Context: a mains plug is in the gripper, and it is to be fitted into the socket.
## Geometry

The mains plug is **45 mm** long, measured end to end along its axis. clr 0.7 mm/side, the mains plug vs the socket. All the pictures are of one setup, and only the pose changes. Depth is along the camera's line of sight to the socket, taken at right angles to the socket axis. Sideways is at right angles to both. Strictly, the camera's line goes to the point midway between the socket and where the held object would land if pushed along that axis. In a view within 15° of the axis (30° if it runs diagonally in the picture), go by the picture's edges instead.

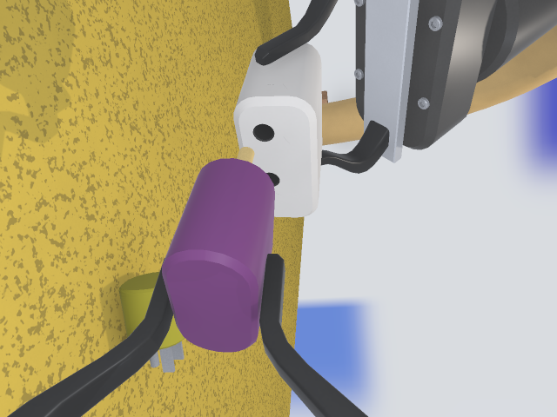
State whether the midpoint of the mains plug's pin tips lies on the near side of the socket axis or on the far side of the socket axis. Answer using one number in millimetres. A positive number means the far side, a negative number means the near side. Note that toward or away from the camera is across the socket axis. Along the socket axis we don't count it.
0
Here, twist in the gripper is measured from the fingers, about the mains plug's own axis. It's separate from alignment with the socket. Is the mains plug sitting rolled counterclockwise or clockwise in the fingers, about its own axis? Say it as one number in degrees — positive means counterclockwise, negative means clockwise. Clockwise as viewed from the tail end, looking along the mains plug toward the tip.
-7
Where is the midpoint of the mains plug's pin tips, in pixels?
x=247, y=177
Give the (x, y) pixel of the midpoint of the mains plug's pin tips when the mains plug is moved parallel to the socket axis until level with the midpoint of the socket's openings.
x=253, y=153

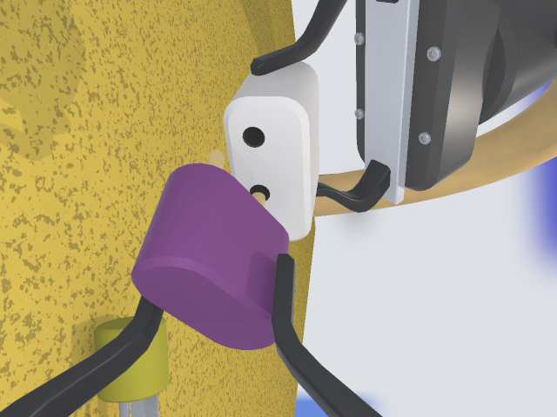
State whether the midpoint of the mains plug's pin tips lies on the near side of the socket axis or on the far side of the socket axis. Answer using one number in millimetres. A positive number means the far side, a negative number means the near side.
+4
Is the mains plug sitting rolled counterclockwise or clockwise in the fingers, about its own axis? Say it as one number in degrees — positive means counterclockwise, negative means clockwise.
+30
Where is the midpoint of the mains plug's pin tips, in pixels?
x=239, y=176
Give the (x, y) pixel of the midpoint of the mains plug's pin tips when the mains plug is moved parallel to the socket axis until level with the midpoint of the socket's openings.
x=241, y=171
